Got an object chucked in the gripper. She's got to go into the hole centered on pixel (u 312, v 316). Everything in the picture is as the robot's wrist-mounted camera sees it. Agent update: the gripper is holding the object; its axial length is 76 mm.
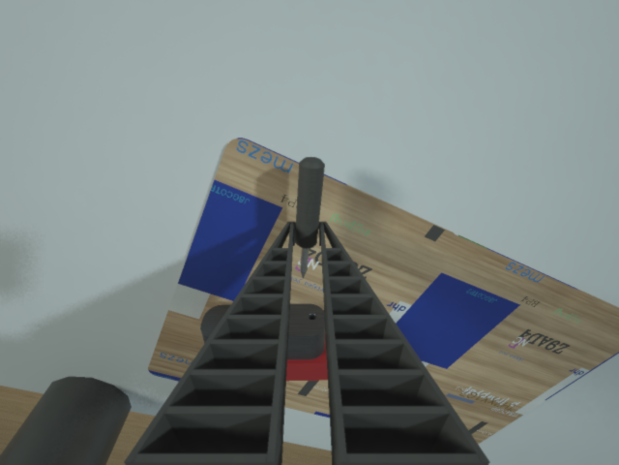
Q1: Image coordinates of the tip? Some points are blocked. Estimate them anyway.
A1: (303,278)
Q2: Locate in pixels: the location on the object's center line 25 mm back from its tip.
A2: (305,244)
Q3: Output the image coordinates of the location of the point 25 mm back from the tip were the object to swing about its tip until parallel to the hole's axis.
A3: (302,244)
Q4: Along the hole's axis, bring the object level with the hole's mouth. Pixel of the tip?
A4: (303,307)
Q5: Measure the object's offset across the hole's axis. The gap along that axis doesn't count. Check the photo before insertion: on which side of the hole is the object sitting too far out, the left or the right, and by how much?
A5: The left, 5.8 mm
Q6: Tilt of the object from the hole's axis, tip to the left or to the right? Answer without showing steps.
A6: Left
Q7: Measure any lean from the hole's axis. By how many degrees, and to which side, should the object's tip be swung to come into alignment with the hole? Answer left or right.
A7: 3.9 degrees, right
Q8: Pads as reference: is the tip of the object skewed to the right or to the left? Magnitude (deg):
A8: Left, 3.8°
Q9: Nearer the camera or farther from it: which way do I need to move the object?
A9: Nearer the camera.
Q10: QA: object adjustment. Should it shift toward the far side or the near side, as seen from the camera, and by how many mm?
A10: Near side, 7.6 mm
